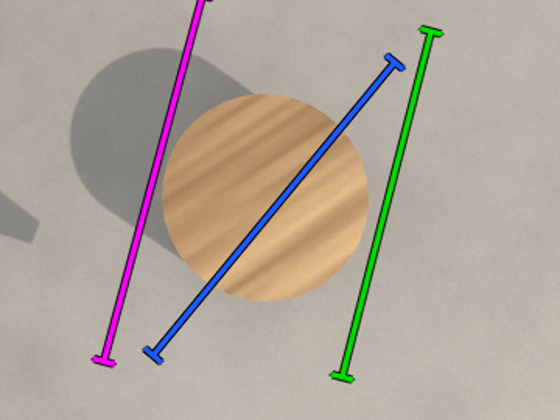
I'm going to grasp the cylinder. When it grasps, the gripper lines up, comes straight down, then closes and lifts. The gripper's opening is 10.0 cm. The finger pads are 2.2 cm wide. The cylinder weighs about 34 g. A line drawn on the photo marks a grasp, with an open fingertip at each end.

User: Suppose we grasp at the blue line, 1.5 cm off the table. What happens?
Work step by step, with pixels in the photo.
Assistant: Open fingertips: (153, 355) and (394, 62)
Way in: clear.
The fingers overlap it by 1.3 cm from their tips.
Width at the pads: 4.9 cm
Once gripped, the pads press on it head-on.
Weight: about 34 g
Center of mass: (261, 199), 0.4 cm horizontally from the middle of where it's gripped
The pads can hold that.
Answer: It's held firmly, and lifts cleanly.
